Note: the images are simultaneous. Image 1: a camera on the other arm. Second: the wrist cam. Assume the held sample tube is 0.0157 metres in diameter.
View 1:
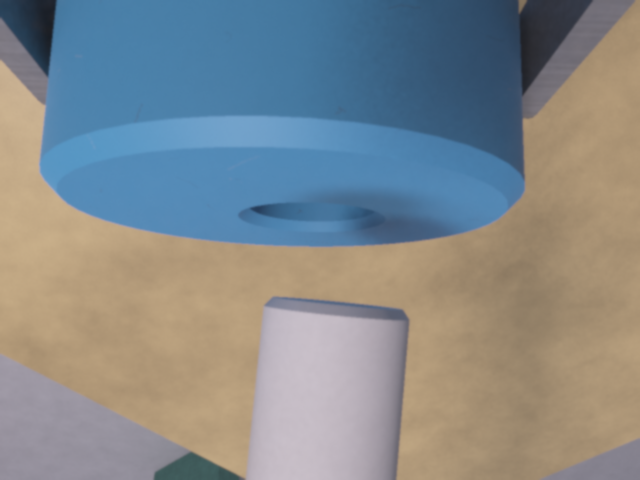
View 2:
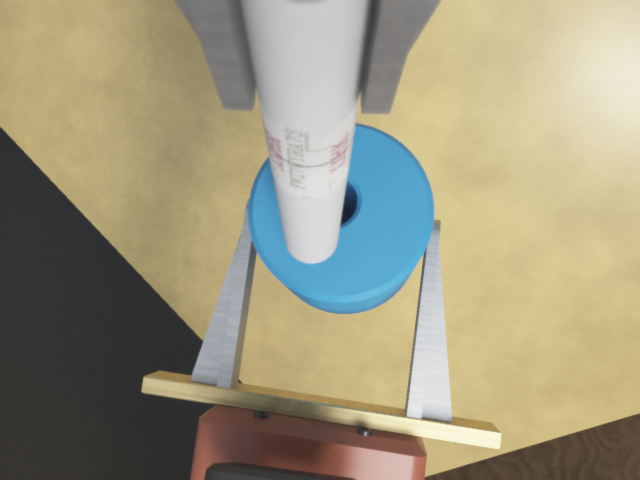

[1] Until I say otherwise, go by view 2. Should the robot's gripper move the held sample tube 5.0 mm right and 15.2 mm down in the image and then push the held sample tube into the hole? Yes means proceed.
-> No. That move goes the wrong way. Swing the held sample tube's tail end 5° left and 4° down in the image, pivoting on its tip. Move the held sample tube 5.0 mm right and 15.2 mm up in the image. Then slide it straight in.
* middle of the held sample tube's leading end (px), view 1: (337, 303)
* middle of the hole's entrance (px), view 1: (312, 219)
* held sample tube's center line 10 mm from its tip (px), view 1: (328, 397)
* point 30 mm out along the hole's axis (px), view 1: (305, 445)
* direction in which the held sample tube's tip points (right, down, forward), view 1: [0.10, -0.99, 0.08]
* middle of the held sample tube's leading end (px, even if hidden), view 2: (311, 238)
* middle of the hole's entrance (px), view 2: (330, 199)
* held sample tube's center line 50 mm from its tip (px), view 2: (310, 174)
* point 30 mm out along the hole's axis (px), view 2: (324, 170)
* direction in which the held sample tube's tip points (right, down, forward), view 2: [-0.01, 0.27, 0.96]
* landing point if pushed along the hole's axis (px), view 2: (314, 246)
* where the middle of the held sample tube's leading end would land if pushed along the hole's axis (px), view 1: (339, 191)
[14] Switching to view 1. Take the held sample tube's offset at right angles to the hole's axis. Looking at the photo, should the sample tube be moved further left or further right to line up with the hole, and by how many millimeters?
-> Further left, 3.3 mm
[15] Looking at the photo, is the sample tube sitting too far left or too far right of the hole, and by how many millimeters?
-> Too far right, 3.3 mm
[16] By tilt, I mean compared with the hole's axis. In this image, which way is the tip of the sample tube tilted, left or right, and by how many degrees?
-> Right, 4 degrees
